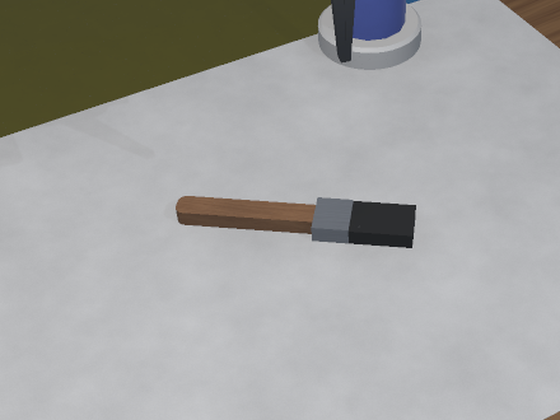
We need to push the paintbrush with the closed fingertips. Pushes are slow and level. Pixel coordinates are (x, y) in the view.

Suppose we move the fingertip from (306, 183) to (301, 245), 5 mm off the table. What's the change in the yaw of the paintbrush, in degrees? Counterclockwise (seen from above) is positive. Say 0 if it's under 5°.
26
